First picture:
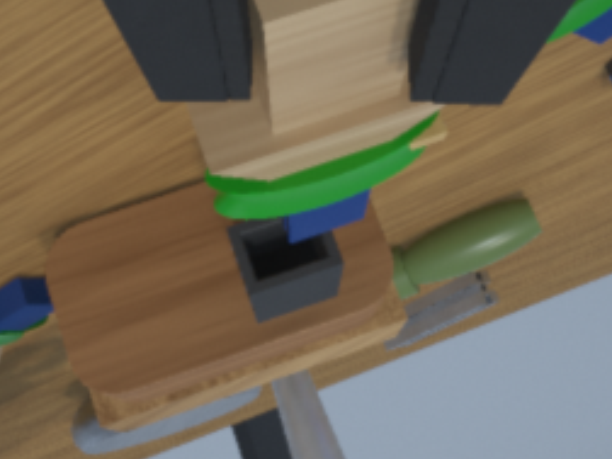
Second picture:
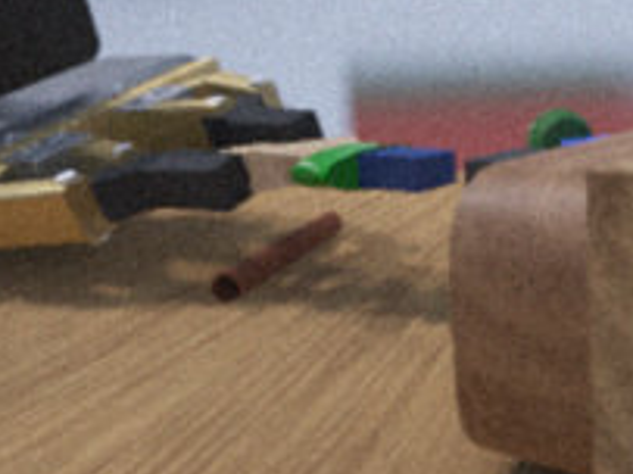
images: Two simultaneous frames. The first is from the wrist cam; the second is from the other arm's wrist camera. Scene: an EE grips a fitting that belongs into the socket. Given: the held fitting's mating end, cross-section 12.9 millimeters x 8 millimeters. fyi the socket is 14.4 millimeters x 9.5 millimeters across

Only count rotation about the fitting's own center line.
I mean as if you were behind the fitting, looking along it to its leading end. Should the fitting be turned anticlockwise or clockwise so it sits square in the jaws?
clockwise
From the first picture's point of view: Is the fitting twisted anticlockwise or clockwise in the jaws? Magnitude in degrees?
anticlockwise, 20 degrees
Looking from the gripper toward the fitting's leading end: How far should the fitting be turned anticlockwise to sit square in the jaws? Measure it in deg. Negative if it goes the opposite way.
-20
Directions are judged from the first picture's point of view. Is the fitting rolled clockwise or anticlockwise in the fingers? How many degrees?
anticlockwise, 20 degrees
